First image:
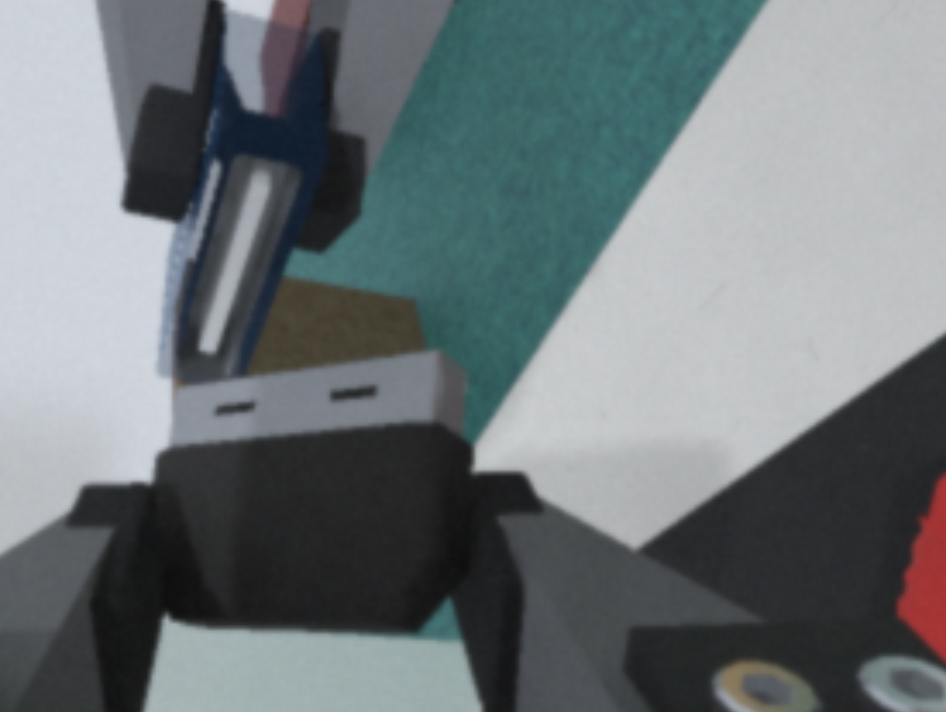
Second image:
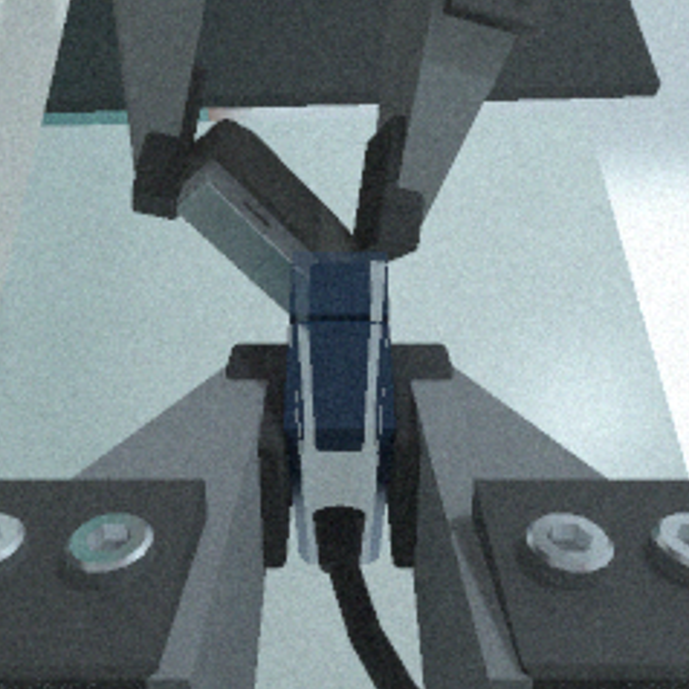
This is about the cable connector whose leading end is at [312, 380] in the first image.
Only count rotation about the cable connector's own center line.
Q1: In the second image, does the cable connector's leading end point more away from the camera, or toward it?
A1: toward

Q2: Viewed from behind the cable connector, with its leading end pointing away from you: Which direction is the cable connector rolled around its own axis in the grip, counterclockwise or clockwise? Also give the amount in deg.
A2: 32 degrees counterclockwise

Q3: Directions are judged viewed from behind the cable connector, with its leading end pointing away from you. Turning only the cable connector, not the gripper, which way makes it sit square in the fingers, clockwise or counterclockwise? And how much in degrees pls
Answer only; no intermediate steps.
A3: 32 degrees clockwise
